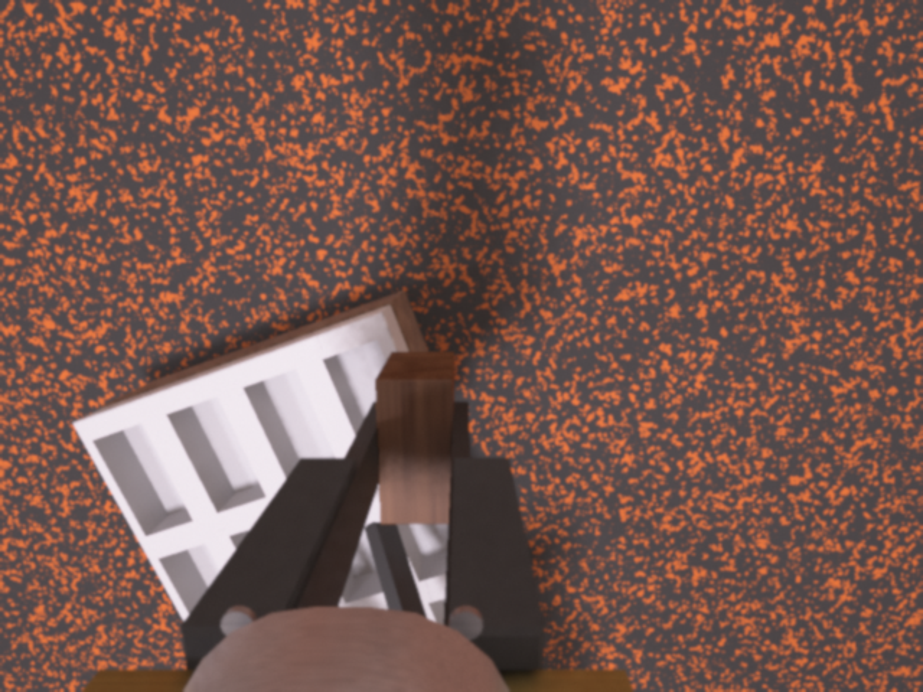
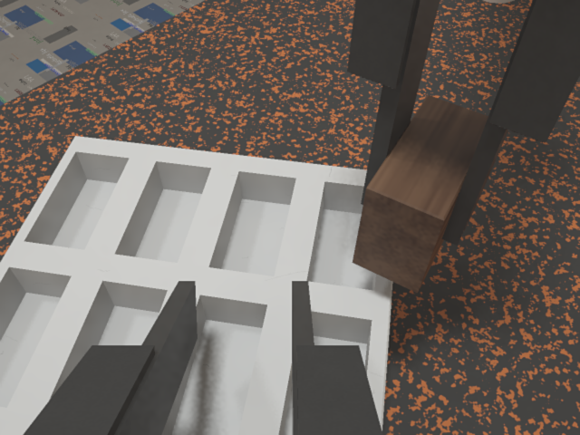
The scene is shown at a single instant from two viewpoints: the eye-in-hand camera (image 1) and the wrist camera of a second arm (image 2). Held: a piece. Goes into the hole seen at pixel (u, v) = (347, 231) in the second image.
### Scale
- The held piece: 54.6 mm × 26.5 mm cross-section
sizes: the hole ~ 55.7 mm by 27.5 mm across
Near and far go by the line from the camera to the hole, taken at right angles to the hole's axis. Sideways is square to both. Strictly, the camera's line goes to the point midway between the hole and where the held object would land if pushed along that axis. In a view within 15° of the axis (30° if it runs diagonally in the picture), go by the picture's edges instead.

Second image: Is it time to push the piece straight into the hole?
Not yet. Turn the piece 20° counterclockwise, as seen from its rear end. Shift the piece 25.5 mm left and 5.2 mm away from the camera. Then slide it straight in.
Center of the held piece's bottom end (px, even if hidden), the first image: (424, 412)
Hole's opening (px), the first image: (372, 404)
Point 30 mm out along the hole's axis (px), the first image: (357, 429)
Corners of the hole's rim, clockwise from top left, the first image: (322, 359), (377, 340), (420, 447), (367, 464)
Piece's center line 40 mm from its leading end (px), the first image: (415, 450)
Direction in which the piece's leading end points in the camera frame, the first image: [0.00, -0.22, 0.98]
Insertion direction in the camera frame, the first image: [0.03, -0.23, 0.97]
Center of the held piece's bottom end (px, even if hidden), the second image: (411, 228)
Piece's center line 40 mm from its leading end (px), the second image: (433, 157)
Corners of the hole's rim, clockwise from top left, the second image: (324, 181), (384, 188), (374, 290), (306, 281)
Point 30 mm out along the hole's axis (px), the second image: (353, 185)
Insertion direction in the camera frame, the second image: [0.01, 0.63, 0.77]
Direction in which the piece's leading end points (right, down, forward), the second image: [-0.02, 0.63, 0.78]
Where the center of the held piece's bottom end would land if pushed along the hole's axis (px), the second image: (405, 252)
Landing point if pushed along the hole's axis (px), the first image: (427, 400)
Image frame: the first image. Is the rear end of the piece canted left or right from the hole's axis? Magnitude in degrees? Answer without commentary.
Right, 1°
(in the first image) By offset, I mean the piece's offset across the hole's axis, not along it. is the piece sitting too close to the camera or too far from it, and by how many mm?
too close to the camera, 12.6 mm
